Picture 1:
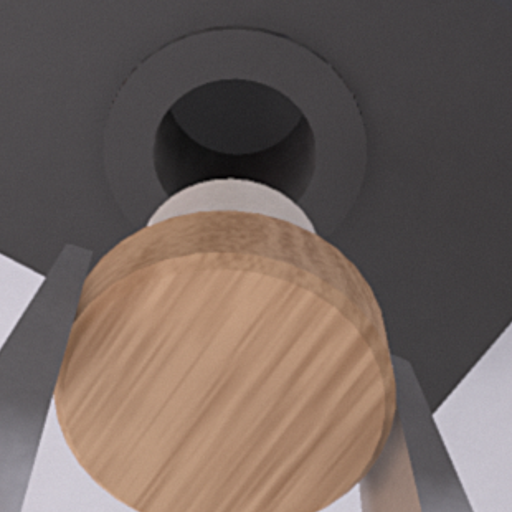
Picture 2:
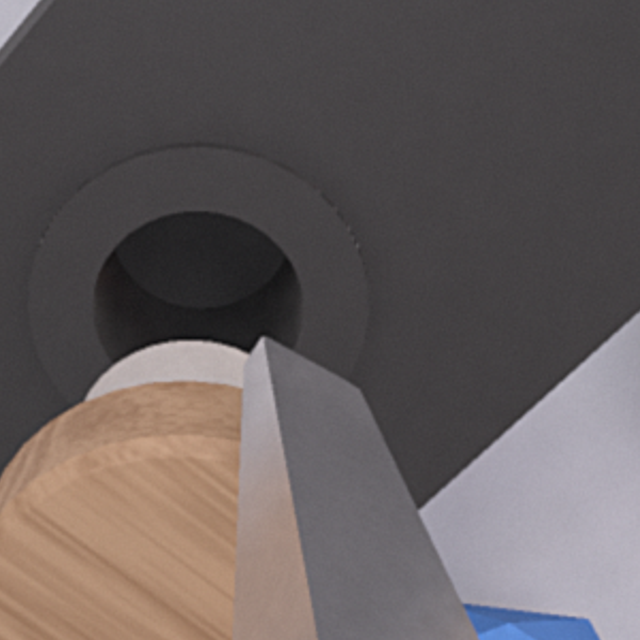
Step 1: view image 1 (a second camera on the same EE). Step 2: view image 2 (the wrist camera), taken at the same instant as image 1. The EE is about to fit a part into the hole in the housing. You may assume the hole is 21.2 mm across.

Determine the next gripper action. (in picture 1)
It's lined up and straight, so push it straight in.
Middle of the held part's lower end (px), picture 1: [229, 261]
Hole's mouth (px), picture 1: [234, 155]
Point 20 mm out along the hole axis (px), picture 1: [231, 229]
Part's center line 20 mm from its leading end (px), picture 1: [224, 375]
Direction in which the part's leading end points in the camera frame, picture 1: [0.04, -0.40, 0.92]
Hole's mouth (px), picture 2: [197, 310]
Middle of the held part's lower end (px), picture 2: [191, 446]
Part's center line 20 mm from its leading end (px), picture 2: [184, 593]
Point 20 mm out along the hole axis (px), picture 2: [193, 405]
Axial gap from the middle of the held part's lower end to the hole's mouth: 27.0 mm
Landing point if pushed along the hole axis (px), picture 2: [197, 310]
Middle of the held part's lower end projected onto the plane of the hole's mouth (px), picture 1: [234, 155]
